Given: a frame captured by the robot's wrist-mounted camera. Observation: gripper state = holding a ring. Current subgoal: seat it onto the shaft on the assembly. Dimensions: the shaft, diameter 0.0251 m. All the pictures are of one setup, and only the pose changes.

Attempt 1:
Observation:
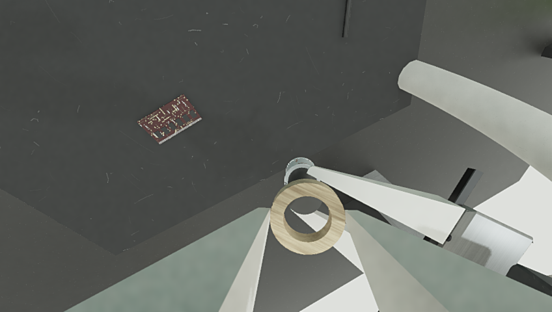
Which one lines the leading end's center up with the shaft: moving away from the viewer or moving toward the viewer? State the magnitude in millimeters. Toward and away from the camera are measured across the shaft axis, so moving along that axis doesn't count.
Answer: 0.0 mm
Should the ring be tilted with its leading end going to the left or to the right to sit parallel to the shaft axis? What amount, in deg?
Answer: 0.0°
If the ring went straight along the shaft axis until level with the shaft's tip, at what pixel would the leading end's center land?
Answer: (304, 197)
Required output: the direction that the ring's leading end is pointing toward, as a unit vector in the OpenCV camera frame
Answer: [0.09, -0.14, 0.99]
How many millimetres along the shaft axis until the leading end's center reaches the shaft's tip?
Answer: 29.1 mm

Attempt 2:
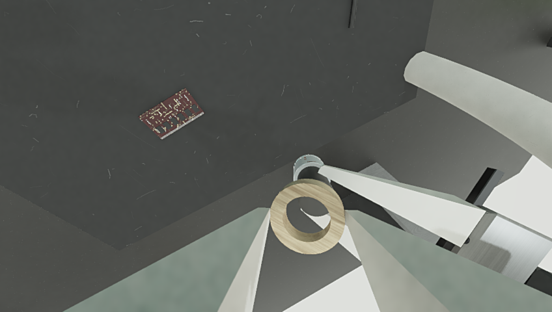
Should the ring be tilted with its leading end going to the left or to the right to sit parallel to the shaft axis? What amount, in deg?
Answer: Left, 9.1°
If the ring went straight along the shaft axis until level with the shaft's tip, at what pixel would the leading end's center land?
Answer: (306, 198)
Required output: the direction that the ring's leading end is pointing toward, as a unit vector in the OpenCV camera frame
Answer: [0.25, -0.16, 0.96]
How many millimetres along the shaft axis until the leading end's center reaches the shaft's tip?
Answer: 23.2 mm

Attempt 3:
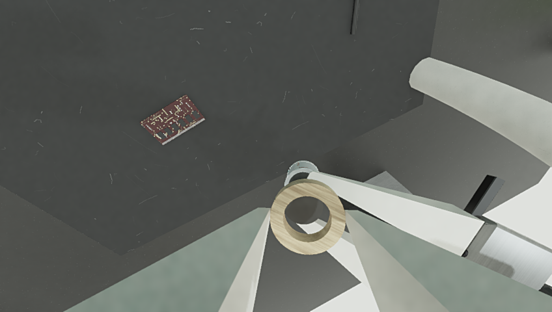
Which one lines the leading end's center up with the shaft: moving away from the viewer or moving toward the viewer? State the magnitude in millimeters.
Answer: Away, 1.3 mm
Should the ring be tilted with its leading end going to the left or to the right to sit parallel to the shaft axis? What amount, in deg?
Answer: 0.0°
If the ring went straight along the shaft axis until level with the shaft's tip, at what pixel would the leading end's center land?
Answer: (306, 203)
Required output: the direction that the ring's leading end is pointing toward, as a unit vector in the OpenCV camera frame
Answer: [0.12, -0.14, 0.98]
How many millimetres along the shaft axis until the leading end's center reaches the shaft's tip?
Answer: 15.2 mm

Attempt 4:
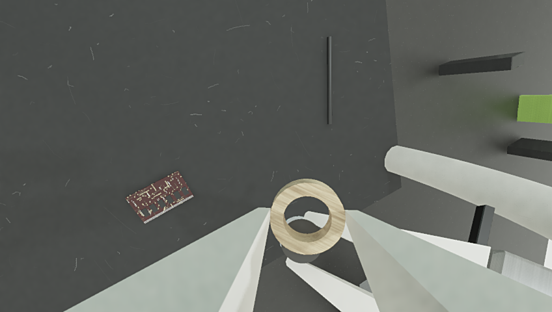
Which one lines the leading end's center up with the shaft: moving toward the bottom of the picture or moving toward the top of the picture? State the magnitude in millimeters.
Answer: Down, 15.7 mm
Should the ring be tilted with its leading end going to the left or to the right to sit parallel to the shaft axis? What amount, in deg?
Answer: Left, 1.5°
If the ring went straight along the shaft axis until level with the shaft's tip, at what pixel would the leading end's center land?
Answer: (305, 213)
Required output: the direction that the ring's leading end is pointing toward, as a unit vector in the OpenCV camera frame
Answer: [0.09, -0.14, 0.99]
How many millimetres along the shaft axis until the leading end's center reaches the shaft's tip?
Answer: Hard to tell when looking along the axis: probably 0 to 12 mm. A look from the side would help.

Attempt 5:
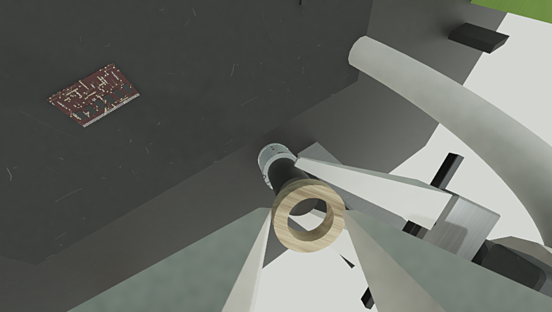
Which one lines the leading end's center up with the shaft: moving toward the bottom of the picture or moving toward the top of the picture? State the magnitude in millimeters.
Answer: Up, 5.6 mm
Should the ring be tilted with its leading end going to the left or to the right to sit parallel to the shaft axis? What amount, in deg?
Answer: 0.0°
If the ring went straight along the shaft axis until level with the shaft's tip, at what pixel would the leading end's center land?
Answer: (301, 205)
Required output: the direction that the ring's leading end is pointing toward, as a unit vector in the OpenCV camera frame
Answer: [-0.15, -0.24, 0.96]
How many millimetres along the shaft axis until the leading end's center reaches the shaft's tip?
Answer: 8.0 mm

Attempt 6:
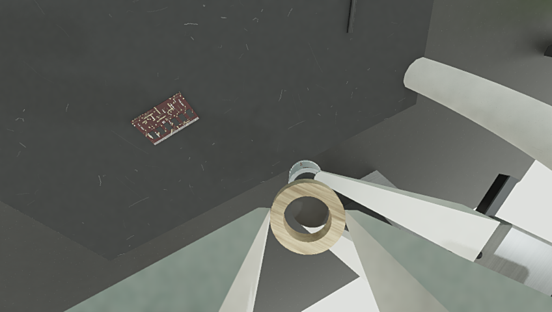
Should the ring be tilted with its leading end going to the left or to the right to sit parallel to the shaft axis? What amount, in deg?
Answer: 0.0°
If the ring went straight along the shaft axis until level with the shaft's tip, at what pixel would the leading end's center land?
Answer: (305, 208)
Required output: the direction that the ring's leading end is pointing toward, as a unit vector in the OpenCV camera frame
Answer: [0.09, -0.14, 0.99]
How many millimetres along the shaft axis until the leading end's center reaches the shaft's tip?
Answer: 7.5 mm

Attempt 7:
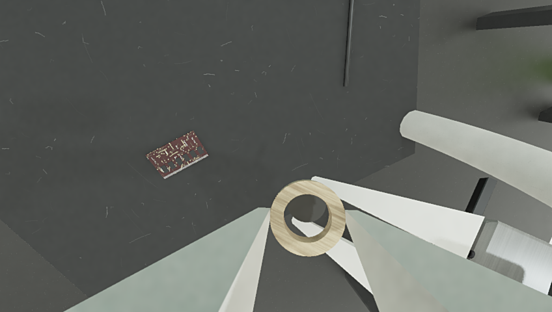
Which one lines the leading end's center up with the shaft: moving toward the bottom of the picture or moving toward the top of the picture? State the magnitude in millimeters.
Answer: Up, 5.1 mm
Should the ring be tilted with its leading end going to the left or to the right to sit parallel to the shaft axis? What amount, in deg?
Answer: Right, 2.4°
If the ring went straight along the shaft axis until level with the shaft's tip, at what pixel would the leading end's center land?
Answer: (305, 210)
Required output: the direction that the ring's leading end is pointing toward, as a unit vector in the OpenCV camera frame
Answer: [0.07, 0.03, 1.00]
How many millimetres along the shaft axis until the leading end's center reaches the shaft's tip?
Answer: Hard to tell when looking along the axis: probably 5 to 22 mm. A look from the side would help.

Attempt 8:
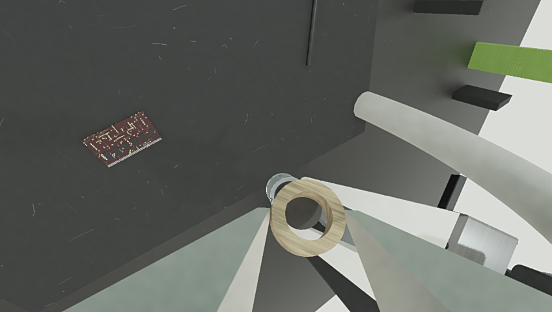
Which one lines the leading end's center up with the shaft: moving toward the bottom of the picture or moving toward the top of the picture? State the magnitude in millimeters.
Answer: Up, 2.5 mm
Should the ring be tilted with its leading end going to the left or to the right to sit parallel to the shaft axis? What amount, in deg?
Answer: Right, 2.1°
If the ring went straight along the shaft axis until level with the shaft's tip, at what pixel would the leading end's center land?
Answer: (300, 213)
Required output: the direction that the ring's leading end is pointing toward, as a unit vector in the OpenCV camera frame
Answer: [-0.13, 0.45, 0.88]
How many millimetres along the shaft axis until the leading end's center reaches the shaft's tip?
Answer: 12.0 mm
